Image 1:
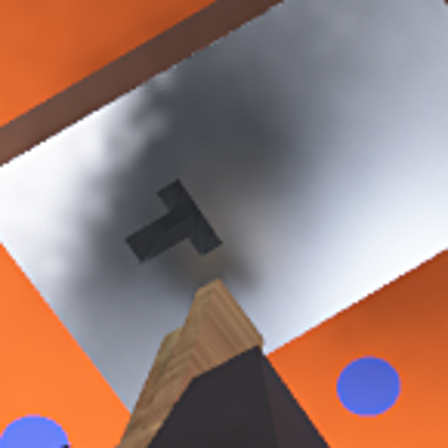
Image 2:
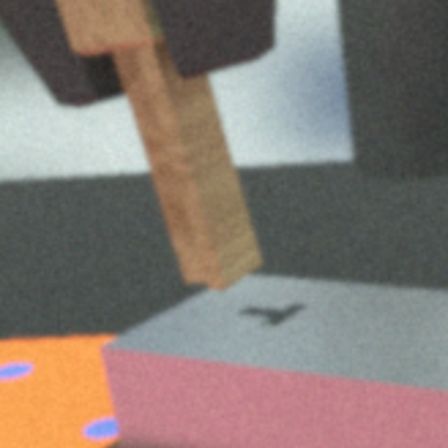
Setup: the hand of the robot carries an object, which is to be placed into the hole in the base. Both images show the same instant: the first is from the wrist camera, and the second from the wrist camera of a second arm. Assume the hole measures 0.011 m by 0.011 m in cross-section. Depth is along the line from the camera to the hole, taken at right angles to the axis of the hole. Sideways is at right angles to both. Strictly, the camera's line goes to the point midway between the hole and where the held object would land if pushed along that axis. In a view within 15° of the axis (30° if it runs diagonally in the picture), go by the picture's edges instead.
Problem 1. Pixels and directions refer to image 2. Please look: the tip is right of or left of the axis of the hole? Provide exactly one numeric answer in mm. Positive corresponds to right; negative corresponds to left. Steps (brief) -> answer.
Tip at (218, 277), hole at (267, 312)
Gap along the axis ≈ 10.5 mm
Pushed straight in, it lands at (228, 336)
Its miss has a component of 42.7 px left
Scale that way ≈ 5.78 px/mm
Offset = 42.7 / 5.78 = 7.4 mm
Answer: -7.4
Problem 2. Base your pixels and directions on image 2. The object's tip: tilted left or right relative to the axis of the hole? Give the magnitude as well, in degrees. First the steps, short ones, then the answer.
Tip at (218, 277)
30 mm back along its center line: (163, 94)
If it were straight, that would be at (188, 89)
The difference has a component of 25.6 px left
At about 6.66 px/mm, that's 25.6 / 6.66 = 3.8 mm
Its rear end leans asin(3.8 / 30) = 7° that way, so its tip points right
Answer: 7° right
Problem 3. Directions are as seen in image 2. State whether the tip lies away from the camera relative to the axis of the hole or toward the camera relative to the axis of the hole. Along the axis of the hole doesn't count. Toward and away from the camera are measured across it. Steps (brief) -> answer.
Image 2: tip at (218, 277), hole at (267, 312)
Image 1: tip at (207, 328), hole at (167, 231)
Let g be the gap along the axis, d the offset away from image 2's camera, and s the offset to the right in image 2
s ≈ -7.4 mm
In image 2 it looks 6.8 mm out along the axis: 0.95 g + 0.32 d + 0.01 s = 6.8
In image 1 it looks 11.3 mm across the axis (right is positive): -0.98 d - 0.21 s = 11.3
Solving: g = 10.6 mm, d = -9.9 mm
Answer: Toward
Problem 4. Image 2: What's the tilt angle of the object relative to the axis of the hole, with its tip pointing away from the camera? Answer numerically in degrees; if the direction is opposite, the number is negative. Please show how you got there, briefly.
If it were straight, the object would be seen about 74° from end-on
It's seen about 73° from end-on
Its rear end leans 74 - 73 = 1° toward the camera, so its tip points away from the camera
Answer: 1
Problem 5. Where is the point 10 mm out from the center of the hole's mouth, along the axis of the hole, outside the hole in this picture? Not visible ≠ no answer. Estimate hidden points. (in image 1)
(153, 251)
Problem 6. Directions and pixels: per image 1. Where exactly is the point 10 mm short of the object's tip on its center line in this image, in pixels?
(194, 365)
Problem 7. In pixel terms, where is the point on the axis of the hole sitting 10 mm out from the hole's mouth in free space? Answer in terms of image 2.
(260, 258)
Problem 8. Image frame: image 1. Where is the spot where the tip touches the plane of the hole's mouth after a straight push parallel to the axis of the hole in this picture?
(217, 302)
